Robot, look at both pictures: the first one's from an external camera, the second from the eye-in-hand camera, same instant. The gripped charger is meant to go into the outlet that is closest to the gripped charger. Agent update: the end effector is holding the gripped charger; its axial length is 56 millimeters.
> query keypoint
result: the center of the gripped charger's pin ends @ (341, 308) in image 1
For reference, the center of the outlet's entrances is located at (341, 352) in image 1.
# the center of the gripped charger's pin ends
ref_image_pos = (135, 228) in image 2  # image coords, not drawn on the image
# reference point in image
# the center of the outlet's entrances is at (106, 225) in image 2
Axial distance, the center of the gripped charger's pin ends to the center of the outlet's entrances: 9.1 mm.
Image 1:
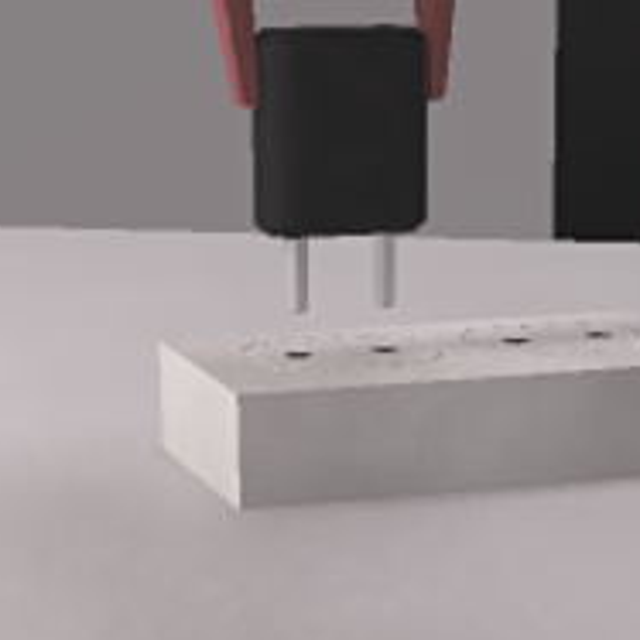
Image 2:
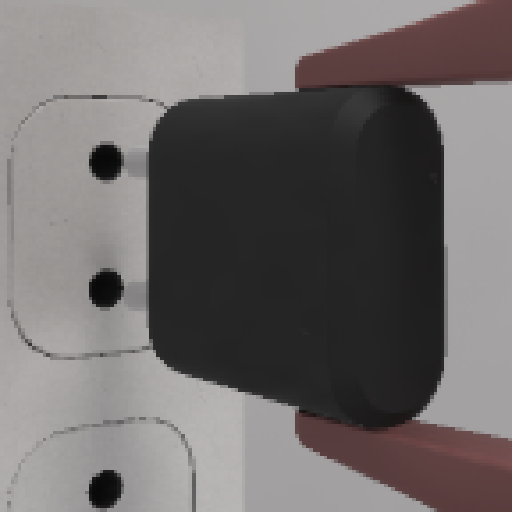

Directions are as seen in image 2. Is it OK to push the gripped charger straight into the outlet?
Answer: Yes. It's lined up and straight, so slide it straight in.
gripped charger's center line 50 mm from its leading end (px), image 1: (339, 60)
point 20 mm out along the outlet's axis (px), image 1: (340, 255)
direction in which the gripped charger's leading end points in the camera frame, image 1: [-0.01, 0.93, 0.36]
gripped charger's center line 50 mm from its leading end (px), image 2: (362, 252)
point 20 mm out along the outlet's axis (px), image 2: (176, 232)
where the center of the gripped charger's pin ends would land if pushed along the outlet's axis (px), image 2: (104, 225)
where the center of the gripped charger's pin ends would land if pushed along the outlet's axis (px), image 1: (342, 352)

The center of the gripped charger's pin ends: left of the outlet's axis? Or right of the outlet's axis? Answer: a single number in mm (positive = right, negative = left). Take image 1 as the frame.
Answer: 0.1
